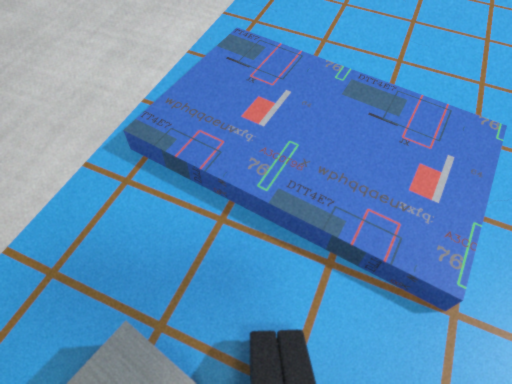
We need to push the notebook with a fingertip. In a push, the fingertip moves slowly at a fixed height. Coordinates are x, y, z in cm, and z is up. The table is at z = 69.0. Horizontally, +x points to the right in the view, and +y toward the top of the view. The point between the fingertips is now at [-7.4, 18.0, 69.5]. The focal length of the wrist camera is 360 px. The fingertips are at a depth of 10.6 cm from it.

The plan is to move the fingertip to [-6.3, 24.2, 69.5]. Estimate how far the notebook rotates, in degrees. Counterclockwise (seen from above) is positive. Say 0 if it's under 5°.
0
